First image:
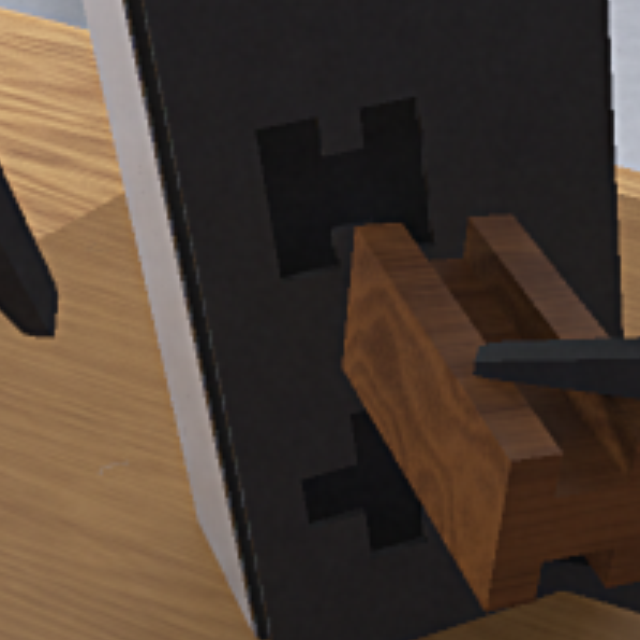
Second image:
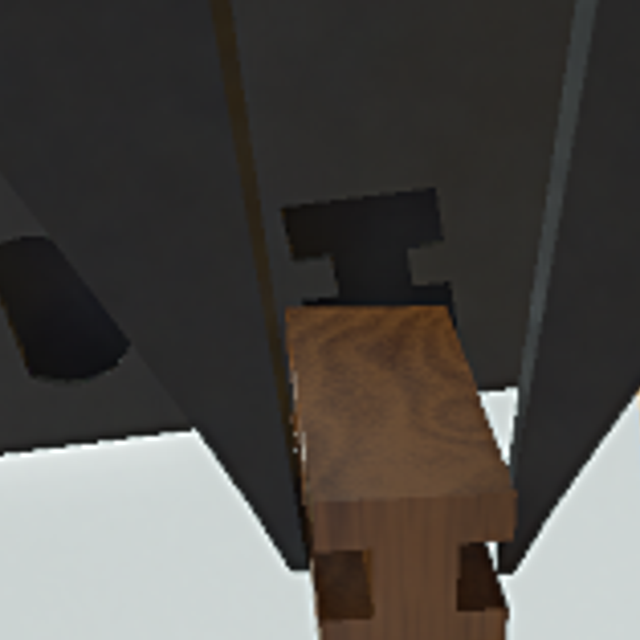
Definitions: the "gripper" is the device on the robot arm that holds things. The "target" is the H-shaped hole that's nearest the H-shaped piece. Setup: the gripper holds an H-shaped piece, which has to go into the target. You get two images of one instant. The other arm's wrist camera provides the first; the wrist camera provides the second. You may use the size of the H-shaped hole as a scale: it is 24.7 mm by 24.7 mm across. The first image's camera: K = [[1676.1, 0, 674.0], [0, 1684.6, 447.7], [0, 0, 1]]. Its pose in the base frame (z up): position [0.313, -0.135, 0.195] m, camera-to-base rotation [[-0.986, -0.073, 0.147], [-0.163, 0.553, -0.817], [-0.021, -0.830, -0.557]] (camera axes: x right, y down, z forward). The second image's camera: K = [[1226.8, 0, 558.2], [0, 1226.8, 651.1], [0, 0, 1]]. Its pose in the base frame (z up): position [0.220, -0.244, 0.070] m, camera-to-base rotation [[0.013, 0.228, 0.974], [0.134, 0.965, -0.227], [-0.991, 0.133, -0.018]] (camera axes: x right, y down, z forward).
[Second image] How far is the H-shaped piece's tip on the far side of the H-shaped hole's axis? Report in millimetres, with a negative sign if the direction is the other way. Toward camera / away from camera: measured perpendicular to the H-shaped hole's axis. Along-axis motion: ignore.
1.1
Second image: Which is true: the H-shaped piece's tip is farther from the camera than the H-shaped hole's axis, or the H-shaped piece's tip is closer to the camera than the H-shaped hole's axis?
farther
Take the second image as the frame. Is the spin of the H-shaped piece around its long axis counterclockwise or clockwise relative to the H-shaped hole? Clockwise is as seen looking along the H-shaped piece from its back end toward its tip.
clockwise
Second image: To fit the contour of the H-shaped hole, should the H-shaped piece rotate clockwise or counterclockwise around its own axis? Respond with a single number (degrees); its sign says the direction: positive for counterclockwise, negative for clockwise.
10
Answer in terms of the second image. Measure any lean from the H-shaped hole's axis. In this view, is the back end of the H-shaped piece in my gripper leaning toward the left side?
No
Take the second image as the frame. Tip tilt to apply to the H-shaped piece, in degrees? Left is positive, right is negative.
-7°
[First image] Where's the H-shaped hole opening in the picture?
x=349, y=190
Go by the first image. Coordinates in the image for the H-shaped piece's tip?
x=426, y=291
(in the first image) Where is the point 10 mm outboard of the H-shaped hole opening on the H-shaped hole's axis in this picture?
x=371, y=216
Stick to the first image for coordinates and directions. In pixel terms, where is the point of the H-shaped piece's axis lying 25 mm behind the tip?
x=499, y=397
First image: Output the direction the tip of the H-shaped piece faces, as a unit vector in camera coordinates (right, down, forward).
[-0.46, -0.59, 0.67]
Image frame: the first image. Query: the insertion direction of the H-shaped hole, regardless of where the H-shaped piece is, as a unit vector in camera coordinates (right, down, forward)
[-0.46, -0.49, 0.74]
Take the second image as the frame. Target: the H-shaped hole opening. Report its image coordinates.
x=372, y=272
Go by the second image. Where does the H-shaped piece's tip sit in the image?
x=368, y=380
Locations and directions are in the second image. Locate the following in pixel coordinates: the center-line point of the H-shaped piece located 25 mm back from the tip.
x=389, y=468
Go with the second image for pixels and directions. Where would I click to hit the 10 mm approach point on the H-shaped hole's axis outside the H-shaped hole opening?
x=371, y=297
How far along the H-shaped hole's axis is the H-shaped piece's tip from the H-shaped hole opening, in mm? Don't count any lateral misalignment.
35.8 mm
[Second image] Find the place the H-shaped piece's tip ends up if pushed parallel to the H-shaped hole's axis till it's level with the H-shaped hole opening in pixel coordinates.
x=372, y=279
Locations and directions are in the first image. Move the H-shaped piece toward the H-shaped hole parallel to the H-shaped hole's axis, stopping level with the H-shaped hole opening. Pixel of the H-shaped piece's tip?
x=342, y=190
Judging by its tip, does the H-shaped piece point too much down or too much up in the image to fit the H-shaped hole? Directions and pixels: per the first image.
up
